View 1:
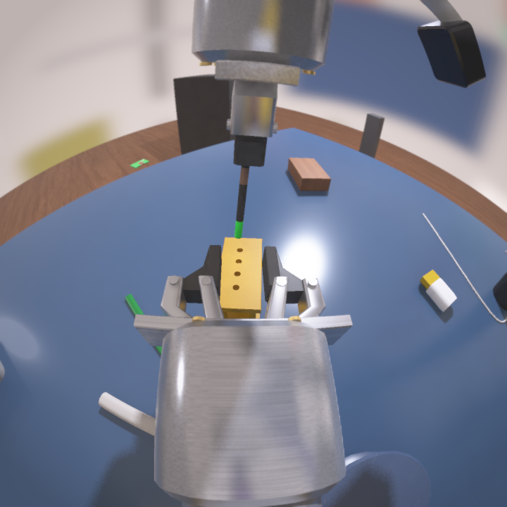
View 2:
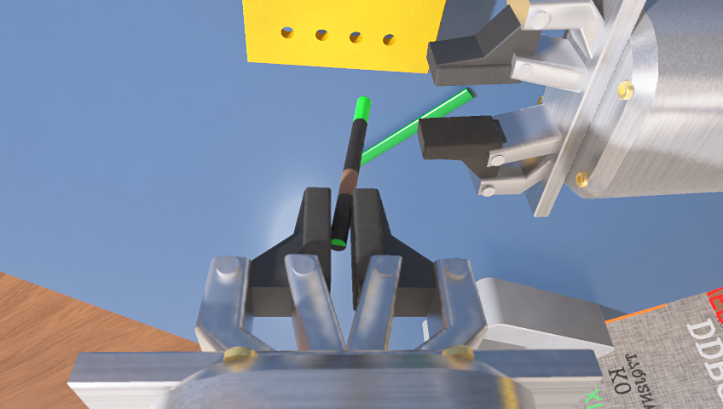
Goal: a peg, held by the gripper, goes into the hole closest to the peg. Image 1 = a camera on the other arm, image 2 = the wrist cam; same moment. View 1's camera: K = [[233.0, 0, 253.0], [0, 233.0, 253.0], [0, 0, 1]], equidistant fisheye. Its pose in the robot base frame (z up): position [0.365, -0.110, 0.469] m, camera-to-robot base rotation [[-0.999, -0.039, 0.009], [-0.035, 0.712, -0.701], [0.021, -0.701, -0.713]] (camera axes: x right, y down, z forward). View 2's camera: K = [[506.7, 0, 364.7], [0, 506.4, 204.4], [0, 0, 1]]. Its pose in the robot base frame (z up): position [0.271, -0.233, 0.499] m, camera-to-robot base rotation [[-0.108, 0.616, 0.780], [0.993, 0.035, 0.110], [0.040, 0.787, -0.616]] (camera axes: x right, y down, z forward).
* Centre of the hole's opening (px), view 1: (237, 273)
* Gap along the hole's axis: 37.4 mm
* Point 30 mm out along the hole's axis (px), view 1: (236, 243)
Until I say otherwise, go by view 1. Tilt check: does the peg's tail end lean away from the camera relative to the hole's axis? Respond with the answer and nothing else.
Yes
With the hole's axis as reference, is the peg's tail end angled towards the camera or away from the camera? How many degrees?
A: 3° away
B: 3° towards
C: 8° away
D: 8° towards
C
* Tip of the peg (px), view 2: (364, 102)
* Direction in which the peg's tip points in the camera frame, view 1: [-0.12, 0.80, 0.59]
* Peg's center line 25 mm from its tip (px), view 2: (354, 152)
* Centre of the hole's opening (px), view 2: (355, 37)
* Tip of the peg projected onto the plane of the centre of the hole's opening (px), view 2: (360, 33)
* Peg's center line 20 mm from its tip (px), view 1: (241, 207)
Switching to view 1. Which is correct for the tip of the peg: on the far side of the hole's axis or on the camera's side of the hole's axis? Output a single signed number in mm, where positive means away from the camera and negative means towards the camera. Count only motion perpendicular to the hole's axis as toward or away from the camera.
-1.6
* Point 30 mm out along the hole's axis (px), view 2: (358, 90)
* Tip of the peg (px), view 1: (238, 236)
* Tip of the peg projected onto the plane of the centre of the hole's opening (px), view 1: (239, 275)
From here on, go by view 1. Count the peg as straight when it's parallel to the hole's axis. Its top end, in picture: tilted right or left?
right
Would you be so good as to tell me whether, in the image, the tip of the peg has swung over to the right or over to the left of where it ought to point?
It has swung 6° over to the left.
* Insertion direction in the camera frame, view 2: [-0.04, -0.79, 0.62]
